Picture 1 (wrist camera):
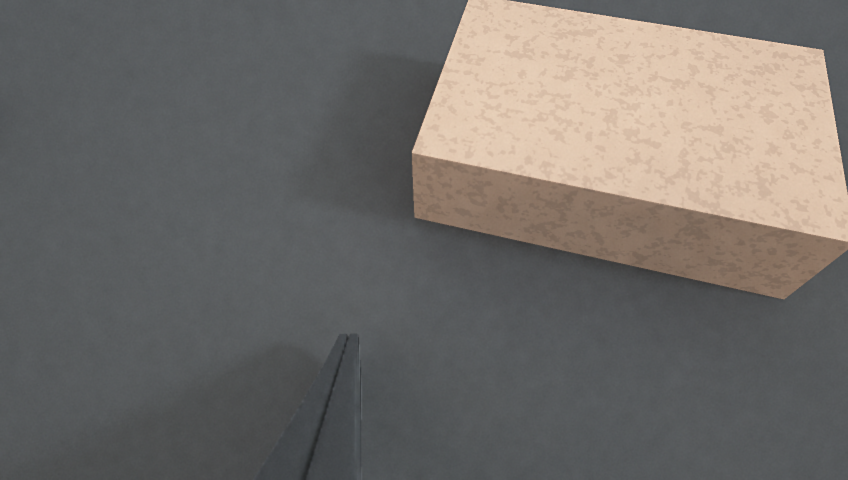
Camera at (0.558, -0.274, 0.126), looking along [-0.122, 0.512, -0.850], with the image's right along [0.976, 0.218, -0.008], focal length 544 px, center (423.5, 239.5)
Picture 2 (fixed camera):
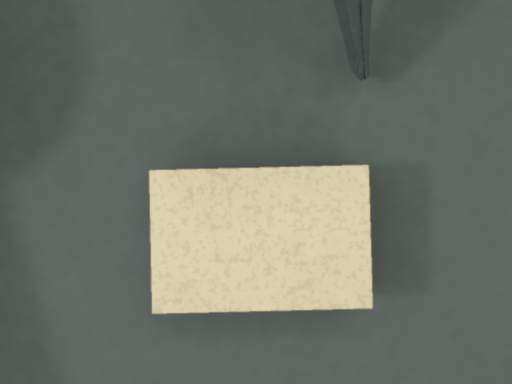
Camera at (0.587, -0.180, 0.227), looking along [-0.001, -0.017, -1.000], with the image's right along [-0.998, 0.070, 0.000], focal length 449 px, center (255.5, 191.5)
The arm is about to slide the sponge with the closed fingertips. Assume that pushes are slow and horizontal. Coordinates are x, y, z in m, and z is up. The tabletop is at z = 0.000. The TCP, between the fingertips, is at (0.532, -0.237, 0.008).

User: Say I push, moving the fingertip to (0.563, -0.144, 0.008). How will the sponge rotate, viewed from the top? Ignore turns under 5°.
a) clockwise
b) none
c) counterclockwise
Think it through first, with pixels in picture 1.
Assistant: The push goes from (351, 359) to (534, 94).
In picture 1, it goes mostly up.
The center of mass is at (615, 135). Projected to the push's height, it's at (608, 150).
The push's line passes left of the center of mass.
Pushing up, left of the center of mass, turns it clockwise.
Answer: a

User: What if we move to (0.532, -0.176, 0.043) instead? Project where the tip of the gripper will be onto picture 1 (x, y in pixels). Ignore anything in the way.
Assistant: (409, 54)

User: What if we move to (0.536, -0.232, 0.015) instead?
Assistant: (370, 330)
